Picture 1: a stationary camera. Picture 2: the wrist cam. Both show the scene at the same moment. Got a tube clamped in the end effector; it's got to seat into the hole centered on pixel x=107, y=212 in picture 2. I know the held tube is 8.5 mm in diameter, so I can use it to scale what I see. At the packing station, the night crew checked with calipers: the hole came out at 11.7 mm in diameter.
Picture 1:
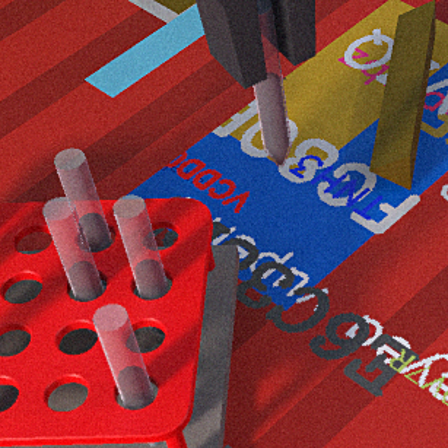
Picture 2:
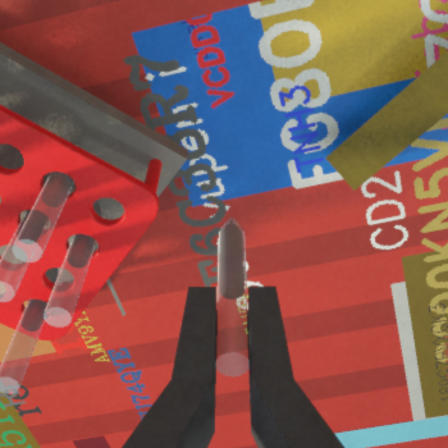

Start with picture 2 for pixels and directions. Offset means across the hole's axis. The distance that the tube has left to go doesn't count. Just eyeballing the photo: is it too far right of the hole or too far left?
It's too far right.

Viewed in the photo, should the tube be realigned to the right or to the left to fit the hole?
Left
